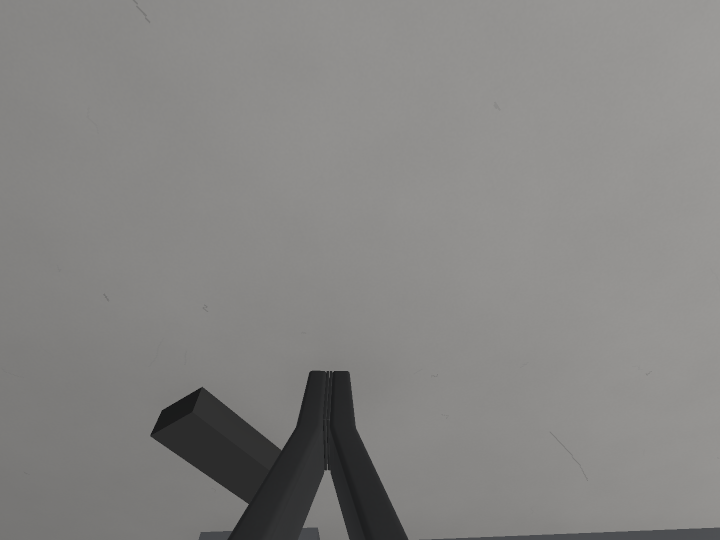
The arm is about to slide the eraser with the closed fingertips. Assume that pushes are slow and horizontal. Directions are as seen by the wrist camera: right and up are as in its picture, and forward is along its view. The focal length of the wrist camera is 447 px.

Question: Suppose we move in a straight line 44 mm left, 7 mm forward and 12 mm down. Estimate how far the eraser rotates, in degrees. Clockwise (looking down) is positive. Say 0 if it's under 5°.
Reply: -35
